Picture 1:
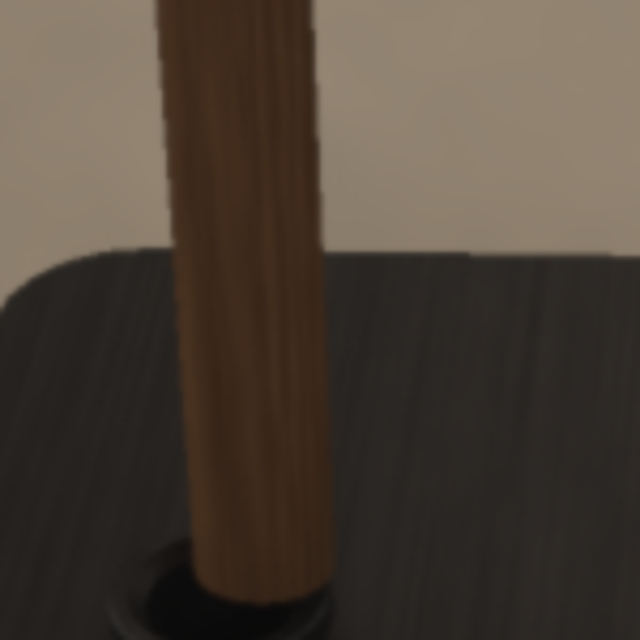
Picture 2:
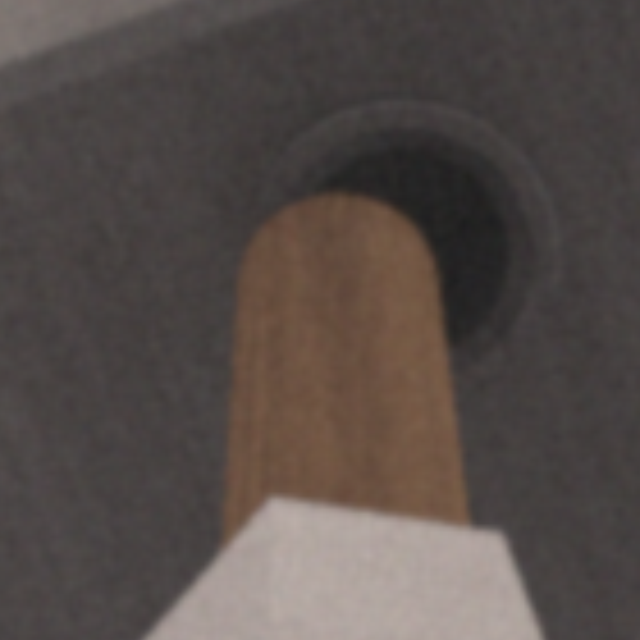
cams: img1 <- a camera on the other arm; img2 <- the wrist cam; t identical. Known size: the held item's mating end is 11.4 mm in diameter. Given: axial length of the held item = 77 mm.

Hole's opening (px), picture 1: (219, 588)
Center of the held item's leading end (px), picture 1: (265, 565)
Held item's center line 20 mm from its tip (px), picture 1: (253, 342)
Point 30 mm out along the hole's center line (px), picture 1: (180, 276)
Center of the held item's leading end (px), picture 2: (337, 290)
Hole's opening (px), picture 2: (402, 257)
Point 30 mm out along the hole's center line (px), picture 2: (404, 360)
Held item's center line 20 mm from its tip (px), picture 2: (341, 409)
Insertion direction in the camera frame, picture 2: [0.01, -0.19, 0.98]
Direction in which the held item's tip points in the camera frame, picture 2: [-0.02, -0.31, 0.95]
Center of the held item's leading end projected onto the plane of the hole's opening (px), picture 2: (338, 282)
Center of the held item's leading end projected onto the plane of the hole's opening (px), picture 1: (268, 589)
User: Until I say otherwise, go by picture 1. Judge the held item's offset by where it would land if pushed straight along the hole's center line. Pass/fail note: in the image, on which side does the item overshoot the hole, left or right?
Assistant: Right
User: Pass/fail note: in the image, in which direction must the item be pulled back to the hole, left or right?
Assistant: Left
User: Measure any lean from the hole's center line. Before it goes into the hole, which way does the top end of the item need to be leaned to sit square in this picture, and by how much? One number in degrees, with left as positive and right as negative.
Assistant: 3°
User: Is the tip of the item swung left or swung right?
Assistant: It's swung left.
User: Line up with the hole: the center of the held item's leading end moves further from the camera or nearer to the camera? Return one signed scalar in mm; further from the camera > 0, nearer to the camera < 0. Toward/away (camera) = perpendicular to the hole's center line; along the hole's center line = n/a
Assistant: 0.7
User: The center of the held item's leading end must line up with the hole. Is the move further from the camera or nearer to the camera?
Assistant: Further
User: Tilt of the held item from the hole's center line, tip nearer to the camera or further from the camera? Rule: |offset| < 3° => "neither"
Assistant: Nearer
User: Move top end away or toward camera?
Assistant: toward
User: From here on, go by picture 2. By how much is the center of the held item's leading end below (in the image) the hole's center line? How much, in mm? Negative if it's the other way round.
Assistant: 1.5
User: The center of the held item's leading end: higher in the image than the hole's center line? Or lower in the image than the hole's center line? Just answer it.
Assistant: Lower
